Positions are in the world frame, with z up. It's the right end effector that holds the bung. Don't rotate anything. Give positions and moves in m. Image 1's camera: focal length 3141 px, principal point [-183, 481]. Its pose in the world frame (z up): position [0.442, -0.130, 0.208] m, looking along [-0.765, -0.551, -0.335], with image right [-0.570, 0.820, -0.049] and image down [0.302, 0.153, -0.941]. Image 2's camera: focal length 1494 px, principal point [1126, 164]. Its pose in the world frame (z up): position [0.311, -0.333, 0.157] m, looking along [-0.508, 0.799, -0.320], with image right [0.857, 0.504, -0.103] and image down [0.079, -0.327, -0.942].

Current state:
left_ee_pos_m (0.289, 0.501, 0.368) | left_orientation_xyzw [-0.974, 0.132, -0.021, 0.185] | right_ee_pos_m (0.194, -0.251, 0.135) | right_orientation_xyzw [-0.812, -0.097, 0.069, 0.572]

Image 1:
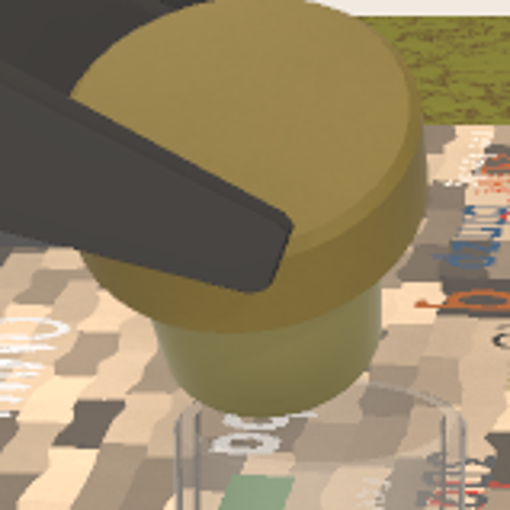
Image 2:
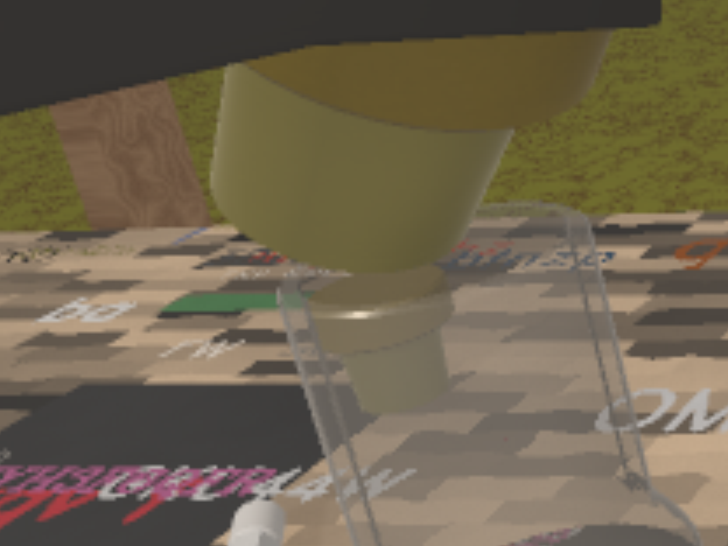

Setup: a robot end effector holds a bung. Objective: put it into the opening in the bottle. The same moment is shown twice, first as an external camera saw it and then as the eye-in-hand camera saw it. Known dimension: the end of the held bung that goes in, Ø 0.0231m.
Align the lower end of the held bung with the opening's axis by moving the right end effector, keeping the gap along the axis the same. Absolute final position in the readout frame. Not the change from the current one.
(0.196, -0.245, 0.135)
